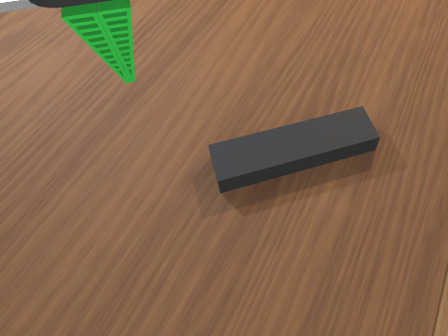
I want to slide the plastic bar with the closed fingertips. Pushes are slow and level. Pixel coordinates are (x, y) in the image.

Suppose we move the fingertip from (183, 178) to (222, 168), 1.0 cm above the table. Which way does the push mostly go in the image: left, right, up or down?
right

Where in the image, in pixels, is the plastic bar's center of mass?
(294, 147)

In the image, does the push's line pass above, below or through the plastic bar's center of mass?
Through it

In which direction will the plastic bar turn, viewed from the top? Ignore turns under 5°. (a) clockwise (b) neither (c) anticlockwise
b
